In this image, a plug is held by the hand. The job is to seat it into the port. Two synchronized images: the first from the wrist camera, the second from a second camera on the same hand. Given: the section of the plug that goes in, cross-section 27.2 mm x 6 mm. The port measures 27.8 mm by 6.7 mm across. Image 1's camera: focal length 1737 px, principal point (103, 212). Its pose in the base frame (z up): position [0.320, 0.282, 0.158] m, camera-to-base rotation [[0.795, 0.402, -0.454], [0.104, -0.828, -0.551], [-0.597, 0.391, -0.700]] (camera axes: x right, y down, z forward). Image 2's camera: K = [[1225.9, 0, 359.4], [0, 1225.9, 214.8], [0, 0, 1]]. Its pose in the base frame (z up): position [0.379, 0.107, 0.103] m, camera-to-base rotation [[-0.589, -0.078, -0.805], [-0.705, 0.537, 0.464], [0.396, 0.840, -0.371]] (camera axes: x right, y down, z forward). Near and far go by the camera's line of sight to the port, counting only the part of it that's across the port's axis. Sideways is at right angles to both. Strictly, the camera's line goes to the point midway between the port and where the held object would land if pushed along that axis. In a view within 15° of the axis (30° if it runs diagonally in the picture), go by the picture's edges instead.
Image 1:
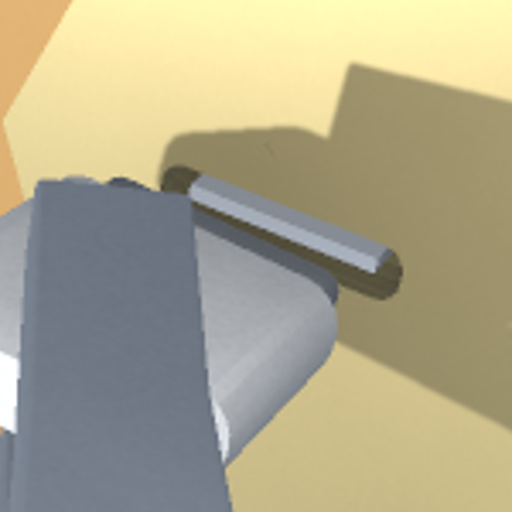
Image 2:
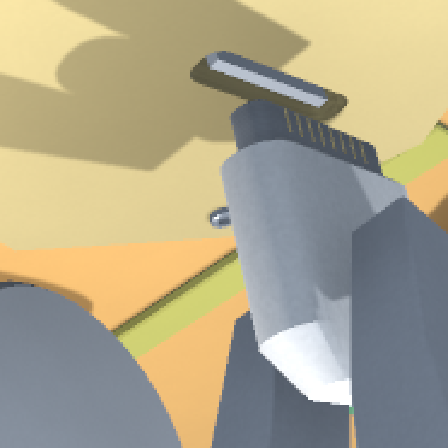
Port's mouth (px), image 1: (277, 231)
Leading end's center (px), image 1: (217, 246)
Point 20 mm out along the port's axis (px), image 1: (186, 323)
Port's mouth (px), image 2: (273, 89)
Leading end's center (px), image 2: (306, 132)
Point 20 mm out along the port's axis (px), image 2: (319, 210)
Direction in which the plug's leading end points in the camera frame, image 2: [-0.24, -0.88, 0.40]
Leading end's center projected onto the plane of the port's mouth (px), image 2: (291, 95)
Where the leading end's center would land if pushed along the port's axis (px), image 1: (245, 219)
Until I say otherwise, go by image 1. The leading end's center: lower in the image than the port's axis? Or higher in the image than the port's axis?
Higher
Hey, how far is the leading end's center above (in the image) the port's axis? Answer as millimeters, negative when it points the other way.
+3.2
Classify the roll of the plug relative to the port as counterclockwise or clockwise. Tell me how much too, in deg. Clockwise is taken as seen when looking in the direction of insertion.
3° clockwise
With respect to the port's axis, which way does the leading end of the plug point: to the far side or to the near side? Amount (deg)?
6° to the far side
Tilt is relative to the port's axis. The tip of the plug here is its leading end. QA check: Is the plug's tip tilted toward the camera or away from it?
The tip is tilted 6° away from the camera.
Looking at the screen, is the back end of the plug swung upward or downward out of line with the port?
upward
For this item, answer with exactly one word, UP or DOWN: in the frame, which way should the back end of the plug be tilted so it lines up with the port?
DOWN
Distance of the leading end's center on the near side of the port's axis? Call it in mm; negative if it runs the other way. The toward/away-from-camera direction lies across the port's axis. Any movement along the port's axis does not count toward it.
-1.8
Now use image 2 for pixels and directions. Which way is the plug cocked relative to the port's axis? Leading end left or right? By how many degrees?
6° right
